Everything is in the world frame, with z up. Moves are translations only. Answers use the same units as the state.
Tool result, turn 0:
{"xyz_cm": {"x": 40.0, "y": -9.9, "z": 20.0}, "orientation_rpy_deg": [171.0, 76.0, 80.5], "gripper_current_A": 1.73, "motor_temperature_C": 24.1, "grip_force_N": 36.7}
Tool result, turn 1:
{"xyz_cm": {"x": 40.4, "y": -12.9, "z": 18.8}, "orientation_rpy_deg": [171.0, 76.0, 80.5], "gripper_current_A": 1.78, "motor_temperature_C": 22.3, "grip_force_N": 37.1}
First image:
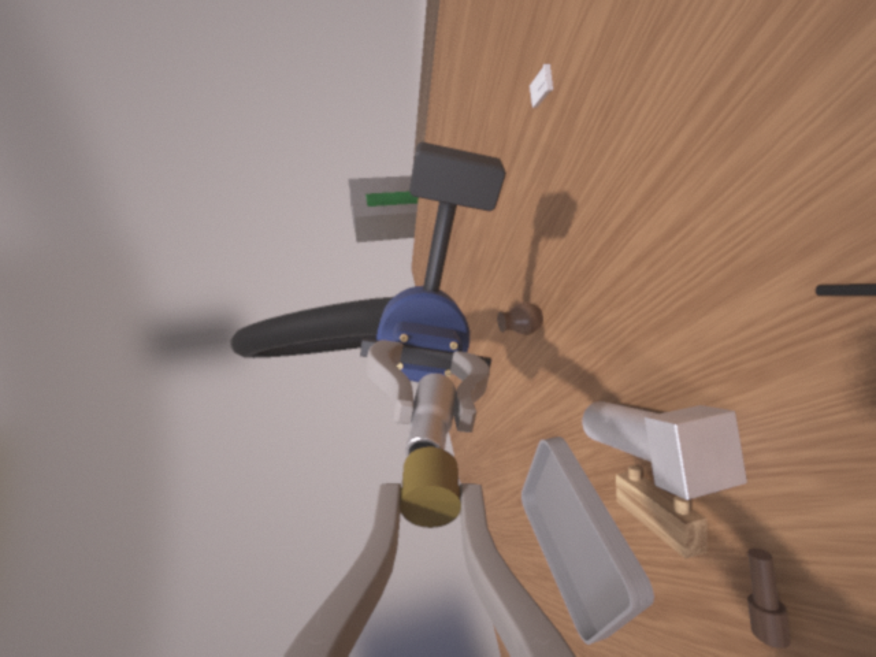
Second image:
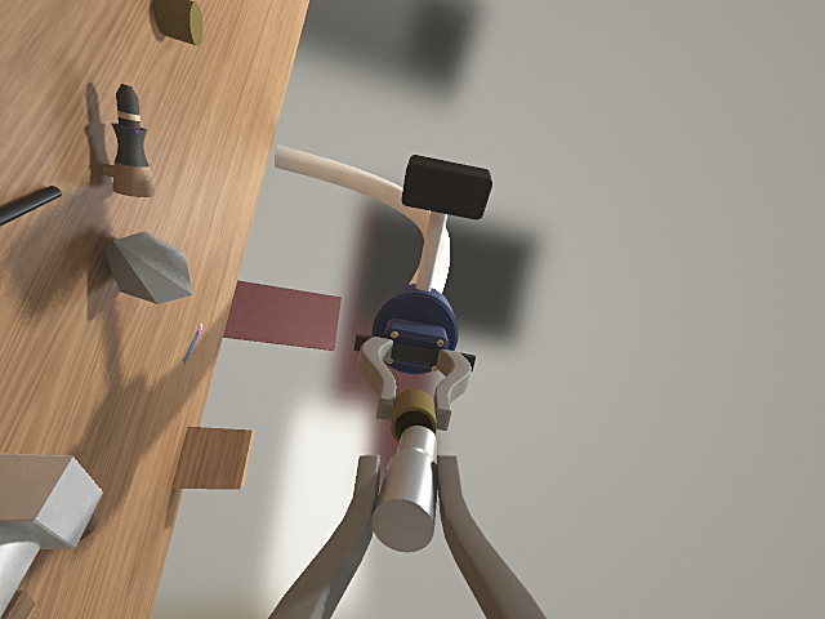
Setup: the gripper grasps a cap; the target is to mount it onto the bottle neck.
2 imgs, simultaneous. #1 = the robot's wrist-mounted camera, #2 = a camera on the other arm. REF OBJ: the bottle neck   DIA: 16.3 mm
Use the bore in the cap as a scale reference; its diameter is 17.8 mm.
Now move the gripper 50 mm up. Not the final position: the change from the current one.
{"x": 0.0, "y": 0.0, "z": 5.0}

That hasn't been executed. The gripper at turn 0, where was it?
{"x": 40.0, "y": -9.9, "z": 20.0}
